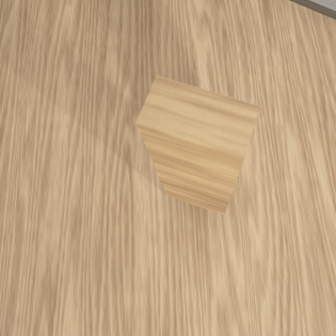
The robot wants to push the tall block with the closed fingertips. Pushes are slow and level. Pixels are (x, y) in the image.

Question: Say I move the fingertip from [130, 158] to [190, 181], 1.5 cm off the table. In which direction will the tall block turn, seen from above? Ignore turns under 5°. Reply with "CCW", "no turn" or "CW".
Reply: no turn
